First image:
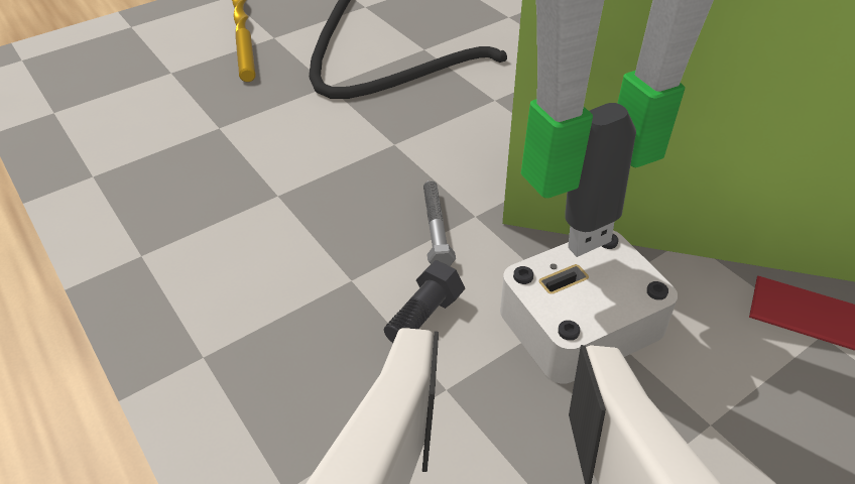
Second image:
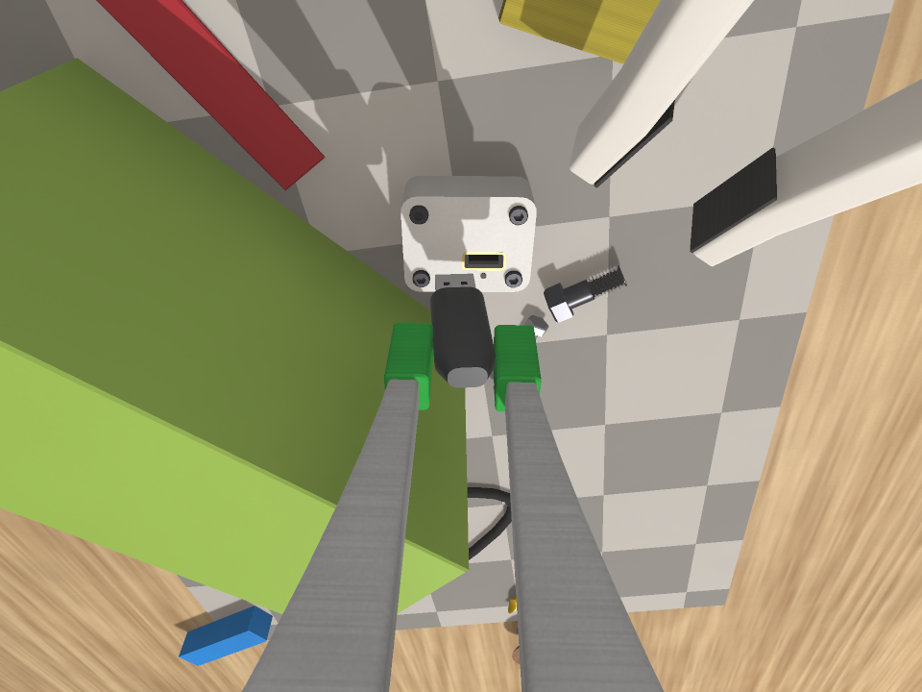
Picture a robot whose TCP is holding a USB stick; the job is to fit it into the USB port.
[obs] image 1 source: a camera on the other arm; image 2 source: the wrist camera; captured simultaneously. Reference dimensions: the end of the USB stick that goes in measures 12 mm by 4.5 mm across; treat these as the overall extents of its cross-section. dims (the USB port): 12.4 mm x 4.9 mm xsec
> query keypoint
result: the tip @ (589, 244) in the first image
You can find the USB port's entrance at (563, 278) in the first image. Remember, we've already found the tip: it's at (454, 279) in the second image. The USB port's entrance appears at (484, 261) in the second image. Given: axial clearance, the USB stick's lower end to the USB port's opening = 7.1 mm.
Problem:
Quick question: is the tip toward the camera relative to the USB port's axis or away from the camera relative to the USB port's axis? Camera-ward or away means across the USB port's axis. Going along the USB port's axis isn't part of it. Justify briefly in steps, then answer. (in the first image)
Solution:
The first image: tip at (589, 244), USB port at (563, 278)
The second image: tip at (454, 279), USB port at (484, 261)
Let g be the gap along the axis, d the offset away from the first image's camera, and s the offset to the right in the first image
s ≈ 5.2 mm
In the first image it looks 10.9 mm out along the axis: 0.68 g + 0.73 d - 0.01 s = 10.9
In the second image it looks -9.8 mm across the axis (right is positive): -0.76 d - 0.65 s = -9.8
Solving: g = 7.0 mm, d = 8.4 mm
Answer: Away
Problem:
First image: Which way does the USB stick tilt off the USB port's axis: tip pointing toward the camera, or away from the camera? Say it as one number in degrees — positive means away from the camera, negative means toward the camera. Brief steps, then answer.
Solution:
Tip at (589, 244)
30 mm back along its center line: (600, 165)
If it were straight, that would be at (606, 162)
The difference has a component of 3.8 px toward the camera
At about 2.43 px/mm, that's 3.8 / 2.43 = 1.6 mm
Its tail end leans asin(1.6 / 30) = 3° that way, so its tip points away from the camera
Answer: 3
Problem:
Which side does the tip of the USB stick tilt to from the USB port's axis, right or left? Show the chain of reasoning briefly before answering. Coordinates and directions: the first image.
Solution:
Tip at (589, 244)
30 mm back along its center line: (600, 165)
If it were straight, that would be at (606, 162)
The difference has a component of 6.2 px left
At about 4.0 px/mm, that's 6.2 / 4.0 = 1.6 mm
Its tail end leans asin(1.6 / 30) = 3° that way, so its tip points right
Answer: Right
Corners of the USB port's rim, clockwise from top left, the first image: (540, 280), (576, 265), (586, 277), (550, 292)
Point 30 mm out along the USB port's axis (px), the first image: (578, 200)
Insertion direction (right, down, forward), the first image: [0.01, 0.71, 0.70]
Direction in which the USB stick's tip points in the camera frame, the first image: [0.07, 0.69, 0.72]
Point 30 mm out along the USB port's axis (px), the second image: (488, 315)
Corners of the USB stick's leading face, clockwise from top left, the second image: (434, 274), (473, 273), (472, 285), (434, 286)
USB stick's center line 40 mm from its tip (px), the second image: (465, 361)
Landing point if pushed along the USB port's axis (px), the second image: (454, 268)
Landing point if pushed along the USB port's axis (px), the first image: (585, 261)
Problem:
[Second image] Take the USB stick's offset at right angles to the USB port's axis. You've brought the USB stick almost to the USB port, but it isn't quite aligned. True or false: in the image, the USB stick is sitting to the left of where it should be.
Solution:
True
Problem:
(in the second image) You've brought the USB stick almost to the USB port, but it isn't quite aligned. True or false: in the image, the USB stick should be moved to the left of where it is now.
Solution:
False
